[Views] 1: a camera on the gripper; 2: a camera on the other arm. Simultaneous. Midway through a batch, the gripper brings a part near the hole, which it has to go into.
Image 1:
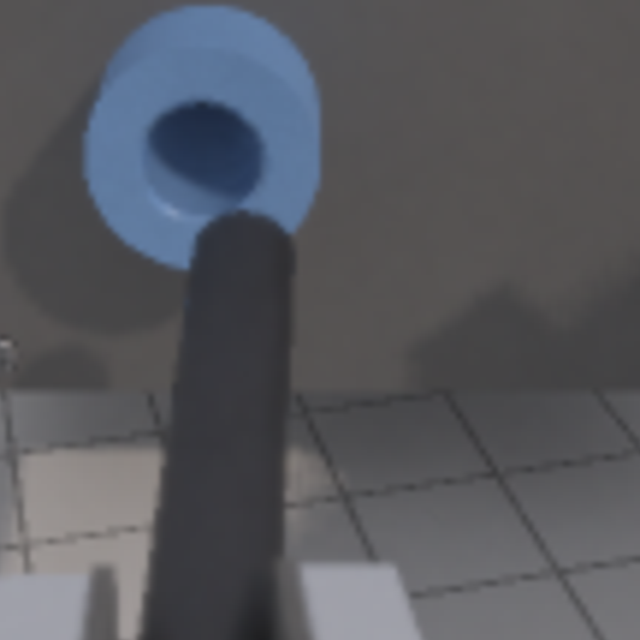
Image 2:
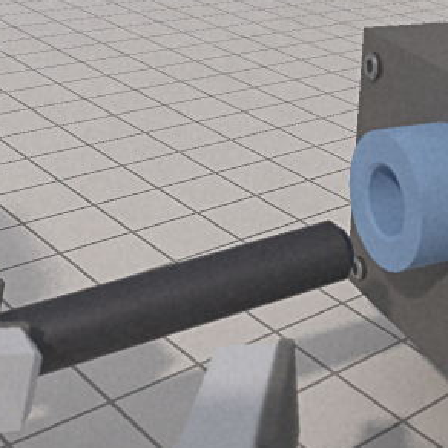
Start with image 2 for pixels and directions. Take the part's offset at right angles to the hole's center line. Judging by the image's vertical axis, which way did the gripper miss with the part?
Down
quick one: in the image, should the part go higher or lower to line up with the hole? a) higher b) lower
a
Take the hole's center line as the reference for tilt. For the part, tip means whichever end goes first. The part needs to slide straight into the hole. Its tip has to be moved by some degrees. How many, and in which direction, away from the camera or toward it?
4 degrees, away from the camera.
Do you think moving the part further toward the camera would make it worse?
Yes
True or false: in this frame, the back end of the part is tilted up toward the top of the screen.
False
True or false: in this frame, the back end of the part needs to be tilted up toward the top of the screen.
True
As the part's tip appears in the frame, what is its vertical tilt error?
Tip tilted up
